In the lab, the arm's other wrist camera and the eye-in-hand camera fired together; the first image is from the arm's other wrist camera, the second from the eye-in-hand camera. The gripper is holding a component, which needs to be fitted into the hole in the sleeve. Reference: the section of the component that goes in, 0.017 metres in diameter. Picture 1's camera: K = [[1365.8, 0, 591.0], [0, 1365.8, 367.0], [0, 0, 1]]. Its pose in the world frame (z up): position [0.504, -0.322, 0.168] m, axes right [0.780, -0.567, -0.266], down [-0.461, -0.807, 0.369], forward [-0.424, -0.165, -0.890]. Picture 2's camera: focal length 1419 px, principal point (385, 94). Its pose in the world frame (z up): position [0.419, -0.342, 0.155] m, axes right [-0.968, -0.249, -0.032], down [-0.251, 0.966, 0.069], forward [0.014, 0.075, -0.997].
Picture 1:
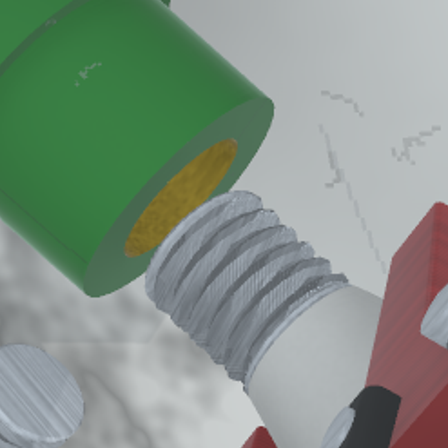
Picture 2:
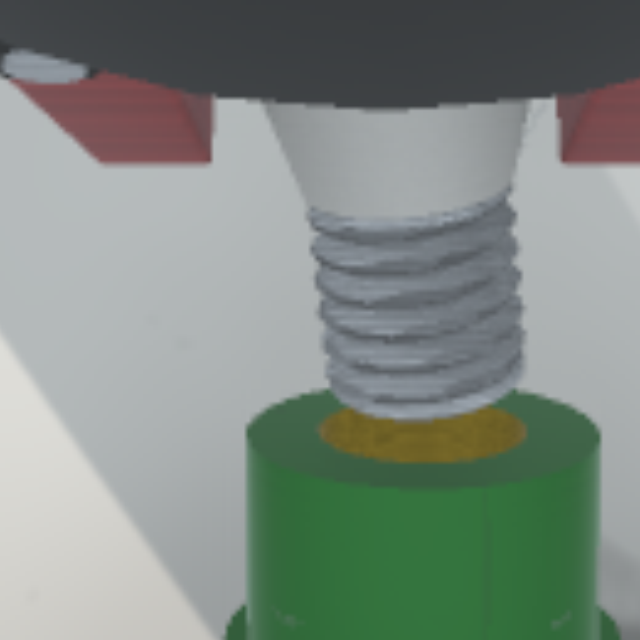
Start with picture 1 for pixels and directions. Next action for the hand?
Swing the component's back end 12 deg further from the camera, pivoting on its leading end. Shift the component 2.5 mm toward the top of the picture and 3.0 mm further from the camera. Then guide it straight in.
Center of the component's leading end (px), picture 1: (200, 244)
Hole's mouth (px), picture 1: (182, 198)
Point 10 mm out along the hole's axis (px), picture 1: (248, 257)
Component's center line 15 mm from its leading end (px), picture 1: (294, 332)
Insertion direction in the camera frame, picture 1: [-0.74, -0.67, -0.05]
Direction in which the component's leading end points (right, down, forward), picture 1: [-0.73, -0.66, 0.16]
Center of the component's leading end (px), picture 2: (427, 375)
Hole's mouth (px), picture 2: (422, 428)
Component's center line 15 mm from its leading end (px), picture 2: (410, 205)
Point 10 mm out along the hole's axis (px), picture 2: (422, 313)
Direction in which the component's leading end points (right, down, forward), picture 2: [0.10, 0.96, 0.25]
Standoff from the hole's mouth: 5.7 mm
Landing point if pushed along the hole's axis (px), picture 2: (427, 442)
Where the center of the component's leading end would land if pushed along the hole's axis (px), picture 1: (161, 210)

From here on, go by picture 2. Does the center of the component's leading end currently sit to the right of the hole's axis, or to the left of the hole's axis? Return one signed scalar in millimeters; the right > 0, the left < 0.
0.4

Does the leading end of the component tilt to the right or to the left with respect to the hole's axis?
Right

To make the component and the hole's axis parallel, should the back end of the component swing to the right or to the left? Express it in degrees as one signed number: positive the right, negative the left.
5

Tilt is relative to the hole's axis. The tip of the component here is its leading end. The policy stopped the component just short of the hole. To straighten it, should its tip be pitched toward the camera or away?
Its tip should be pitched toward the camera.

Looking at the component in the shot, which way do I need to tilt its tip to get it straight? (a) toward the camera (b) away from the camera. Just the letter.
a
